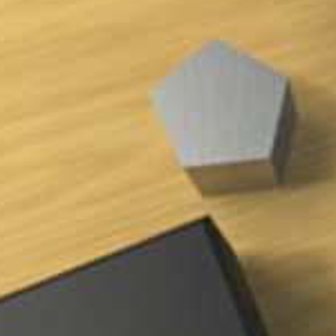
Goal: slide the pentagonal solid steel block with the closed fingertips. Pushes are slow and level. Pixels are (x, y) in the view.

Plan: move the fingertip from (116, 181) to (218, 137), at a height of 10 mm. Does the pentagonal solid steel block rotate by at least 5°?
No.
